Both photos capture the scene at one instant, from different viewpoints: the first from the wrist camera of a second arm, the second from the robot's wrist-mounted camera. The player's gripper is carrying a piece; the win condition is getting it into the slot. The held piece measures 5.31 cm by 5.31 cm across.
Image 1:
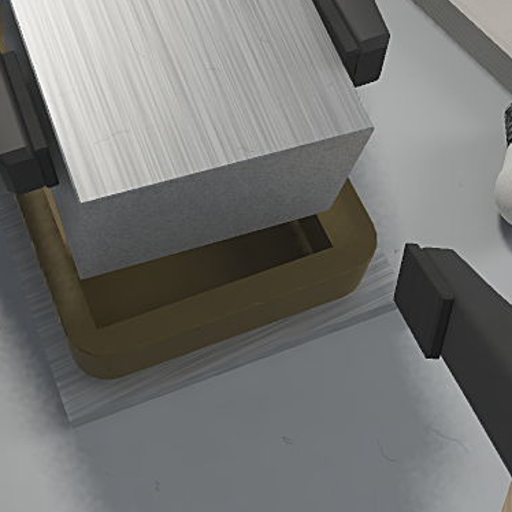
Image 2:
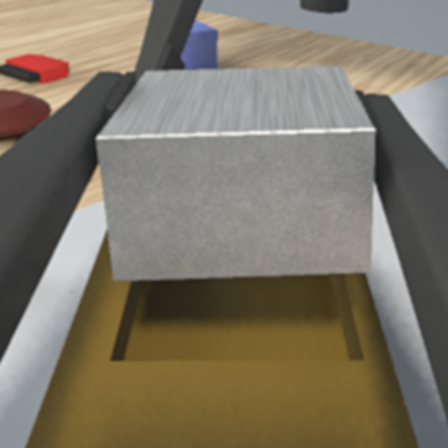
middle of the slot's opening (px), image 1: x=171, y=184
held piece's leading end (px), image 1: x=165, y=134
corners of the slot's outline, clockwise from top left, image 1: x=19, y=125, x=236, y=58, x=333, y=246, x=96, y=330
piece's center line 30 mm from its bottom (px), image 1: x=179, y=43
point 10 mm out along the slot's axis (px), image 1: x=172, y=160
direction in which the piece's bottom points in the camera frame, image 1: [-0.10, 0.37, 0.92]
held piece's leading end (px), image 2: x=246, y=219
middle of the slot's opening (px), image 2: x=239, y=283
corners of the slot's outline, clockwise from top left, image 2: x=145, y=226, x=331, y=228, x=364, y=360, x=109, y=361
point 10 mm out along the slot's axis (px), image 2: x=240, y=250
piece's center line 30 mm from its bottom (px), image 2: x=241, y=101
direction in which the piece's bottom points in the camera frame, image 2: [0.02, 0.94, 0.33]
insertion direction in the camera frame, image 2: [-0.05, 0.92, 0.38]
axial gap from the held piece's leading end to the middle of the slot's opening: 0.0197 m
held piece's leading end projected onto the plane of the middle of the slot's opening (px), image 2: x=244, y=285
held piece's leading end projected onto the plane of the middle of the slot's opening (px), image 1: x=165, y=183

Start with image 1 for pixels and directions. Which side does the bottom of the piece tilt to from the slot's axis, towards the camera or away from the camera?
away

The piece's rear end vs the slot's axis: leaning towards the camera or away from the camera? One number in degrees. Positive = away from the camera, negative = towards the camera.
-2

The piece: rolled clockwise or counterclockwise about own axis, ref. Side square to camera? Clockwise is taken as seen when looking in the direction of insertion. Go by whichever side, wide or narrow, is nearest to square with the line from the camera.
counterclockwise

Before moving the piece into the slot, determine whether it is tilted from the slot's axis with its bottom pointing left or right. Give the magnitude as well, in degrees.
left, 5 deg

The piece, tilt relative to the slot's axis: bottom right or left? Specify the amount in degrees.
left, 5 deg

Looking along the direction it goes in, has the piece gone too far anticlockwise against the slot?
No

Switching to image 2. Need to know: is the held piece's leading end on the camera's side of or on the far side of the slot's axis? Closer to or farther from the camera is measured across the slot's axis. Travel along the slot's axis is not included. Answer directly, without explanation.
camera's side
